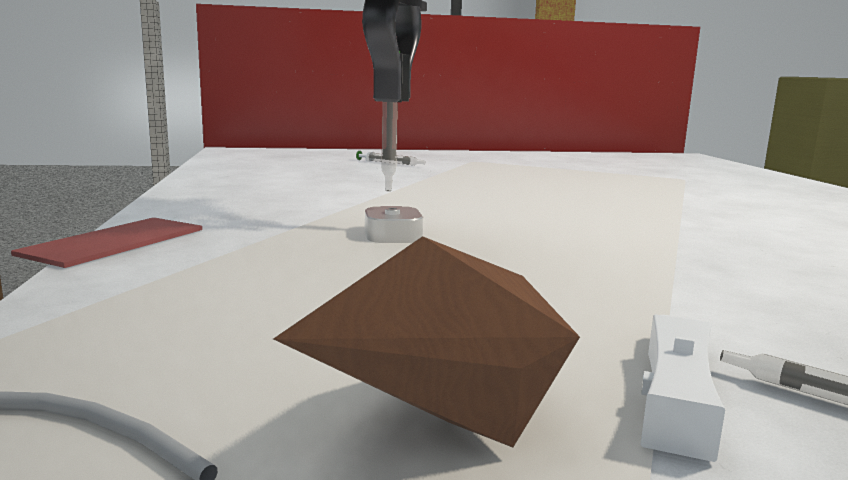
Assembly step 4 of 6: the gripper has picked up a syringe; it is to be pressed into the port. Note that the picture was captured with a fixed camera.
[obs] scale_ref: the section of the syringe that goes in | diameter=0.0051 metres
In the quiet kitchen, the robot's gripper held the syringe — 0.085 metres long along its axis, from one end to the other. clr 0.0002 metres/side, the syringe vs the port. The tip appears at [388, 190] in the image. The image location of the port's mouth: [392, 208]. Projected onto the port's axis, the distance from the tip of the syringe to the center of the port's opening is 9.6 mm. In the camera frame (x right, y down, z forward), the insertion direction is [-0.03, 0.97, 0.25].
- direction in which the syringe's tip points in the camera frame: [-0.03, 0.97, 0.25]
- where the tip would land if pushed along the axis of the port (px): [388, 205]
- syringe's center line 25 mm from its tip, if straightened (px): [389, 151]
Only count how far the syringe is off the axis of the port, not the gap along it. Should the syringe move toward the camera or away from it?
toward
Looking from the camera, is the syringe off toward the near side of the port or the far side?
Far side
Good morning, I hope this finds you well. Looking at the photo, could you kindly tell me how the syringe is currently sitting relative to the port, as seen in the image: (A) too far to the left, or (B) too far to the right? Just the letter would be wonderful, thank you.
A
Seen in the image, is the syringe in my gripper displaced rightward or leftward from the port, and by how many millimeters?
Leftward, 2.8 mm
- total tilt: 0.0°
